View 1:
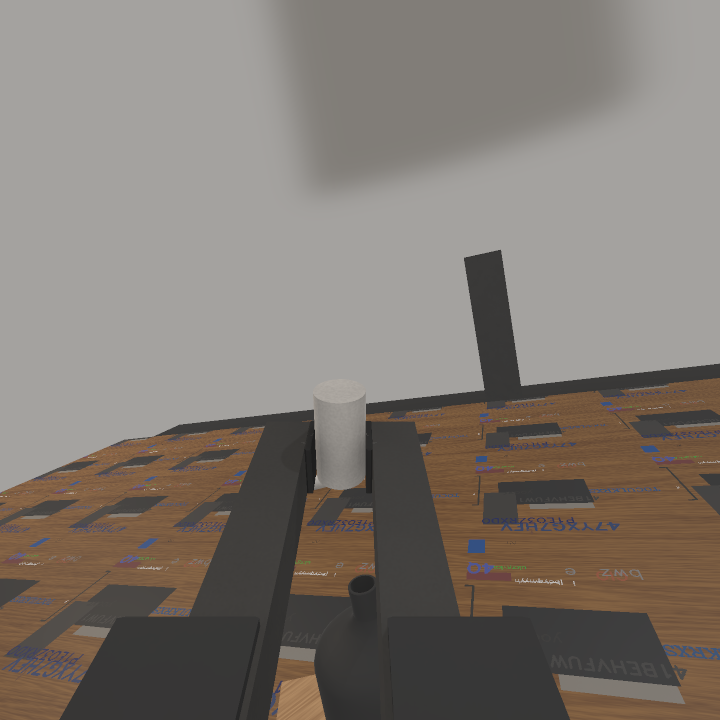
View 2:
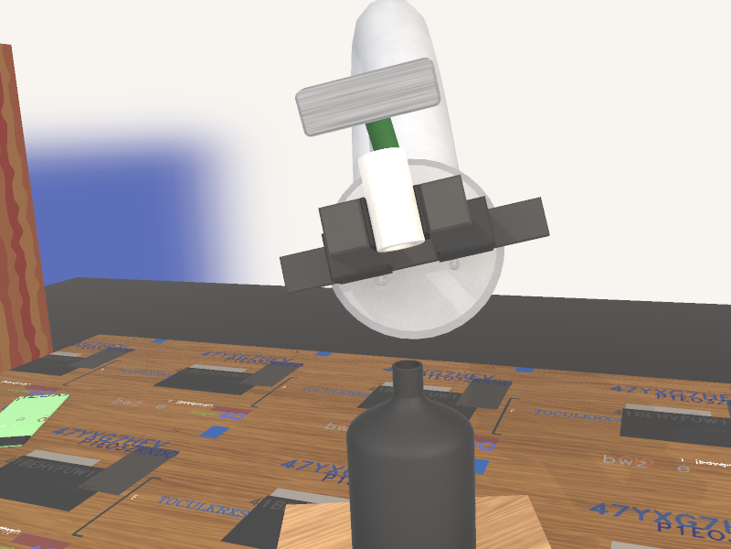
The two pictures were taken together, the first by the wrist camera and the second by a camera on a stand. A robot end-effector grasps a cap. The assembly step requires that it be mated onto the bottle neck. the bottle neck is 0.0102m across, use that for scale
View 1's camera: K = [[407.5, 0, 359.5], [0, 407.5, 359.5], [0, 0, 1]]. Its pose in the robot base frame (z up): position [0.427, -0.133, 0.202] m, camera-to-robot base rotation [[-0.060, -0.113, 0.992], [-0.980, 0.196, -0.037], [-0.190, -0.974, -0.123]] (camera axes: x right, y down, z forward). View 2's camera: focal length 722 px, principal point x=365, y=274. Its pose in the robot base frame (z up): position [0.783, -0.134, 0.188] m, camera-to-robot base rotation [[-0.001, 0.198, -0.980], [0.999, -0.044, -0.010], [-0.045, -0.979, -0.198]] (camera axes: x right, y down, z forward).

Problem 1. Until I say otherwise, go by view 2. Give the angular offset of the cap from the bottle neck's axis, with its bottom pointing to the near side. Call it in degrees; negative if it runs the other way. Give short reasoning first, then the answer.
If it were straight, the cap would be seen about 81° from end-on
It's seen about 97° from end-on
Its rear end leans 97 - 81 = 16° to the far side, so its bottom points to the near side
Final answer: 16
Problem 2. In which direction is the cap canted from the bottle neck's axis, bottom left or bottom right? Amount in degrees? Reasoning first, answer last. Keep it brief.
Bottom at x=401, y=246
30 mm back along its center line: x=381, y=156
If it were straight, that would be at x=397, y=152
The difference has a component of 16.8 px left
At about 3.13 px/mm, that's 16.8 / 3.13 = 5.4 mm
Its rear end leans asin(5.4 / 30) = 10° that way, so its bottom points right
Final answer: right, 10 deg
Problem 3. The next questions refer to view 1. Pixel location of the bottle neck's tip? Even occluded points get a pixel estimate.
x=362, y=584
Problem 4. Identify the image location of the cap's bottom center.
x=341, y=474
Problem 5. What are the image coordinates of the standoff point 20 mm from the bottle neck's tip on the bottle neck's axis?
x=351, y=529
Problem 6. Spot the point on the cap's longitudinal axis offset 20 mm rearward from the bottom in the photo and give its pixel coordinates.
x=340, y=420
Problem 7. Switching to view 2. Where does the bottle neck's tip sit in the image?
x=407, y=364
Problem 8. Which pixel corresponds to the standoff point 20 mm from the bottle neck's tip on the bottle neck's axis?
x=405, y=306
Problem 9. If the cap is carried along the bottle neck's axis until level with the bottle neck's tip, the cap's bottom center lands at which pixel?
x=405, y=364
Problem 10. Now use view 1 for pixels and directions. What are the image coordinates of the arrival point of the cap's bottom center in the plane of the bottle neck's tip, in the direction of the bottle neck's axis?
x=364, y=584
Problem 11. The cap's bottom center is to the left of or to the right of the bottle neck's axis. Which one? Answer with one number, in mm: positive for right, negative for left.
0.6
